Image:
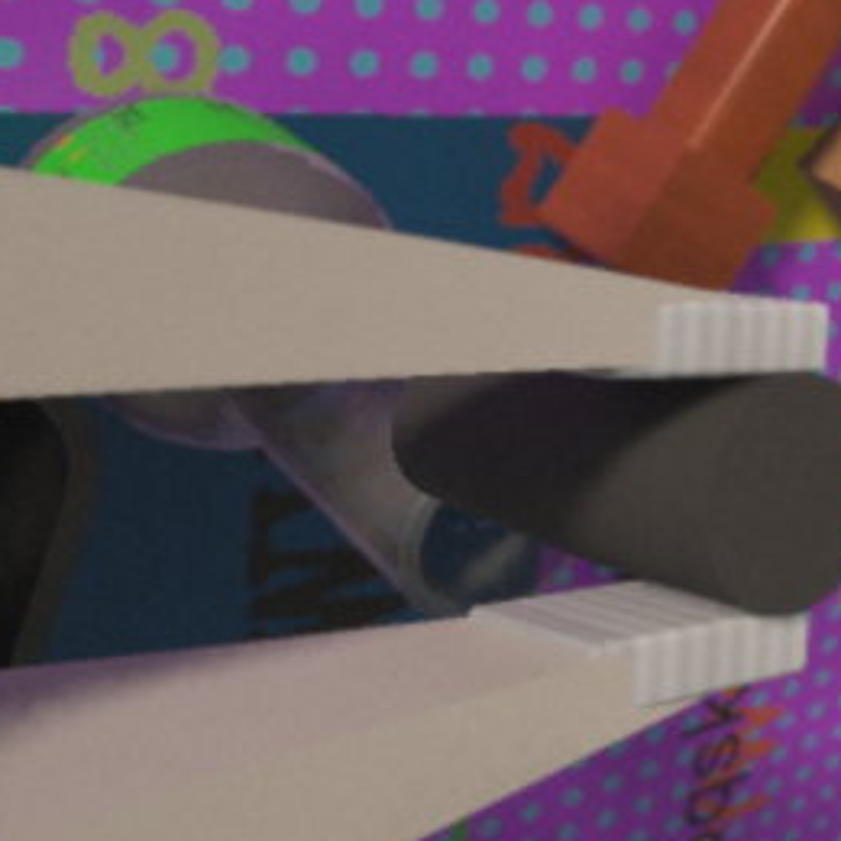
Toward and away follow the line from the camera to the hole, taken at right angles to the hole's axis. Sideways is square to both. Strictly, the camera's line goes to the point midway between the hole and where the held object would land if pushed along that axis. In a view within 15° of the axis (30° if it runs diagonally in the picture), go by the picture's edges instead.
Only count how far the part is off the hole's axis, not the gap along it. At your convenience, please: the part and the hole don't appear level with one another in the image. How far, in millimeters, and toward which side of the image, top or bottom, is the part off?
Toward the top, 5 mm
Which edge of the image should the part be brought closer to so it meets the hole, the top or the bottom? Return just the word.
bottom
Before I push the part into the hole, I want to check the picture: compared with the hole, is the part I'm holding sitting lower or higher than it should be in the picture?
higher
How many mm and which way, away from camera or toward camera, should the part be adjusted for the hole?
23 mm away from the camera.
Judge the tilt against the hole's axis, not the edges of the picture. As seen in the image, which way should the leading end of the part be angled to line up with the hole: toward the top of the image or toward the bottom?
top
